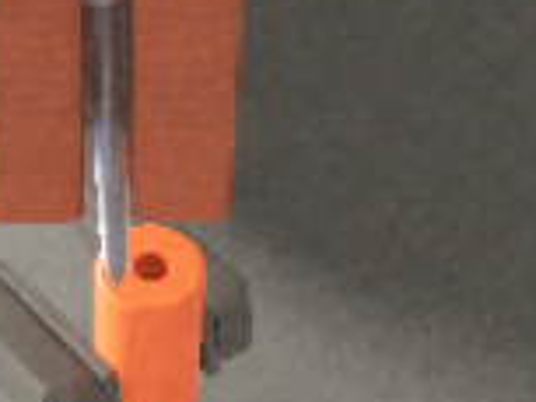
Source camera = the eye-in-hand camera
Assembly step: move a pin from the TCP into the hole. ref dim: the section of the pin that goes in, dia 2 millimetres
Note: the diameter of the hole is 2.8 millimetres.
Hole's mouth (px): (150, 266)
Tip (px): (118, 286)
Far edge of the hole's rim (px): (150, 251)
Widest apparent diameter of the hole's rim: 37 px
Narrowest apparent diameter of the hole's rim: 30 px
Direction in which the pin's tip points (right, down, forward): [0.00, 0.60, 0.80]
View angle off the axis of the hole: 35°
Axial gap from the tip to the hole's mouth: 2.1 mm
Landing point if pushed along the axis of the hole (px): (118, 302)
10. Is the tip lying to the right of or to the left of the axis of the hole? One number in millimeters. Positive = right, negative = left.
-2.4
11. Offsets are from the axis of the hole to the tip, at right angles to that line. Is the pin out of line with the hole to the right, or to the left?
left
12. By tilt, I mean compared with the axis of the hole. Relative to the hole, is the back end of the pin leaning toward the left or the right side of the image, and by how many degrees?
Toward the left side, 2 degrees
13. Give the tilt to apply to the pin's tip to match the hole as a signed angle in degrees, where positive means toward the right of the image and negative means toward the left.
-2°
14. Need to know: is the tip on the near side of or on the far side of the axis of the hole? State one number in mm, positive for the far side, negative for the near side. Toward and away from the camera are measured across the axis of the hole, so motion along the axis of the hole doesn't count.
-3.3
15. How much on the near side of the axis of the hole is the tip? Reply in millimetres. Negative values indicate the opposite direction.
3.3
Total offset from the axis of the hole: 4.0 mm
